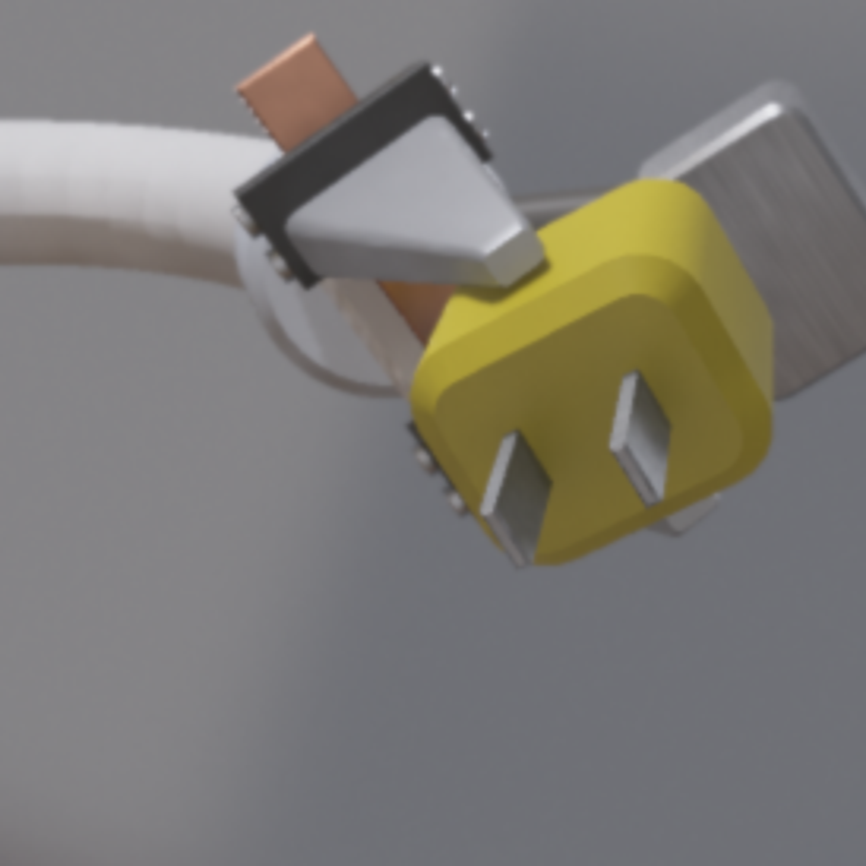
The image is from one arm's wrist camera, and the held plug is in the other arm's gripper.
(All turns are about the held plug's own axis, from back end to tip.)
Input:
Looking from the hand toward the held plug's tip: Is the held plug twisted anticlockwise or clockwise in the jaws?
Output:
anticlockwise
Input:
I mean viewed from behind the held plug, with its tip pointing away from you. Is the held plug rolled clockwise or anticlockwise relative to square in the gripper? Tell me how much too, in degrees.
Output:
anticlockwise, 5°
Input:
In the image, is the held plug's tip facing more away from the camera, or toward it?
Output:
toward
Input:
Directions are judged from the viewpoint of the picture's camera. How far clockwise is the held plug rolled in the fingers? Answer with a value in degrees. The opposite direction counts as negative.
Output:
5
